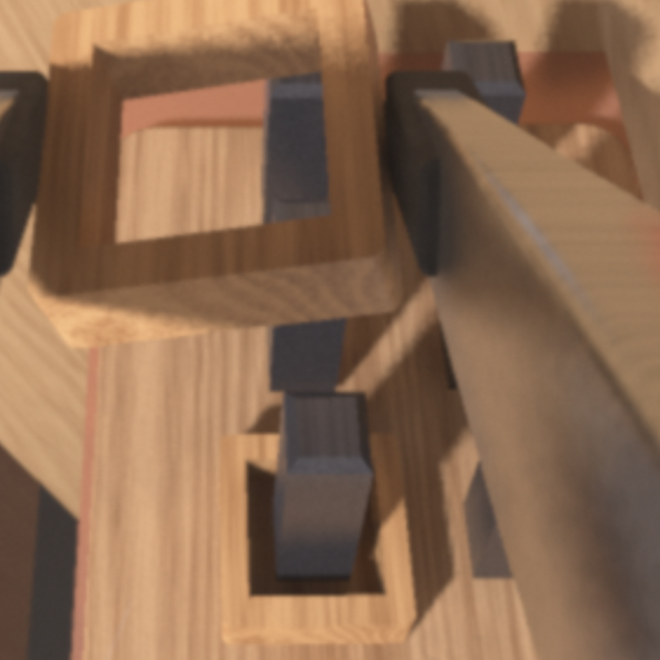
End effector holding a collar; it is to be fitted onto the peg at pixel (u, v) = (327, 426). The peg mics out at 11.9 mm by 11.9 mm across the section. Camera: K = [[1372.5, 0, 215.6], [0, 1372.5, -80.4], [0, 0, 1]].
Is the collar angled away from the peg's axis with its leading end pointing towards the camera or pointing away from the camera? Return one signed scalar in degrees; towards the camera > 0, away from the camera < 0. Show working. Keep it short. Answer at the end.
Leading end at (229, 180)
10 mm back along its center line: (202, 120)
If it were straight, that would be at (230, 117)
The difference has a component of 3.7 px towards the camera
At about 9.55 px/mm, that's 3.7 / 9.55 = 0.4 mm
Its back end leans asin(0.4 / 10) = 2° that way, so its leading end points away from the camera
=> -2
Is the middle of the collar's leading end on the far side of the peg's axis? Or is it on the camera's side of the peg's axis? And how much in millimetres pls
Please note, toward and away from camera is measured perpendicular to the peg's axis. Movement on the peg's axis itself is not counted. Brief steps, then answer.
Leading end at (229, 180), peg at (327, 426)
Gap along the axis ≈ 80.5 mm
Pushed straight on, it lands at (225, 504)
Its miss has a component of 89.0 px towards the camera
Scale that way ≈ 7.24 px/mm
Offset = 89.0 / 7.24 = 12.3 mm
=> Camera's side, 12.3 mm
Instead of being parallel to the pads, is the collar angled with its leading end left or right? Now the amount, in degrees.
Right, 14 degrees
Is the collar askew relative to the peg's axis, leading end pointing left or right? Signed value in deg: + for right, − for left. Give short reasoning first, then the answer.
Leading end at (229, 180)
10 mm back along its center line: (202, 120)
If it were straight, that would be at (230, 117)
The difference has a component of 27.7 px left
At about 11.46 px/mm, that's 27.7 / 11.46 = 2.4 mm
Its back end leans asin(2.4 / 10) = 14° that way, so its leading end points right
=> 14
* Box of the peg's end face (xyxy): [295, 397, 360, 457]
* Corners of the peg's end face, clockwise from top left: (295, 397), (355, 397), (360, 456), (298, 457)
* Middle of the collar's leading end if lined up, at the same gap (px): (376, 85)
